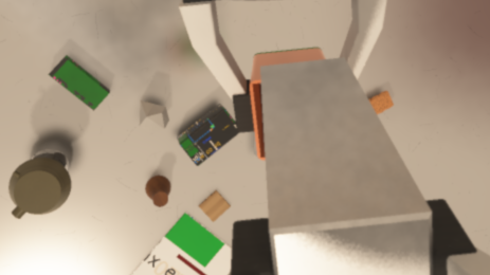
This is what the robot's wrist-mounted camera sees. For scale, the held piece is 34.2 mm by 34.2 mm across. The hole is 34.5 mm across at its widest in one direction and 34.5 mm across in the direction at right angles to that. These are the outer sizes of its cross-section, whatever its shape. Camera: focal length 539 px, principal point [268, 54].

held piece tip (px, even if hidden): [305, 100]
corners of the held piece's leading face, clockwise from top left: [262, 67], [341, 59], [346, 131], [270, 139]
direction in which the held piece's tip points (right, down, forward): [-0.03, -0.29, 0.96]
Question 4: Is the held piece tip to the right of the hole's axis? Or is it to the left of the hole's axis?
right
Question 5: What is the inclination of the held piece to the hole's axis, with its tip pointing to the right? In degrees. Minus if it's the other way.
-1
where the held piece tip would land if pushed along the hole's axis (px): [303, 91]
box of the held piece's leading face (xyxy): [262, 59, 346, 139]
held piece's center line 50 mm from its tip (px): [320, 157]
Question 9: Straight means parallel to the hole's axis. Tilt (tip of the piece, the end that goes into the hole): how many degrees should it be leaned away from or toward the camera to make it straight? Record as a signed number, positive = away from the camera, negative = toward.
5°
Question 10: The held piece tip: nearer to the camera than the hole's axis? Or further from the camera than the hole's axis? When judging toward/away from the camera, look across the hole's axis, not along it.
nearer
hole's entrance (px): [295, 117]
